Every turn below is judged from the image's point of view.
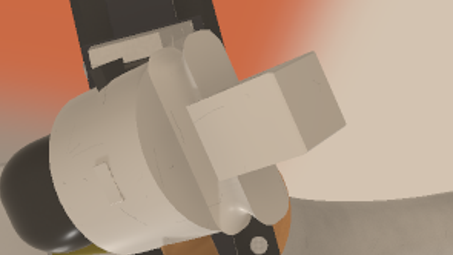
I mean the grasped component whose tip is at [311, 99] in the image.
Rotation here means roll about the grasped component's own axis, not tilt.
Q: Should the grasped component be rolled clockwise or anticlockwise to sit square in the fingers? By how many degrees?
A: clockwise, 17.1 deg
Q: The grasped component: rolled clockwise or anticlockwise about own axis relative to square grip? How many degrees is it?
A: anticlockwise, 17.1 deg
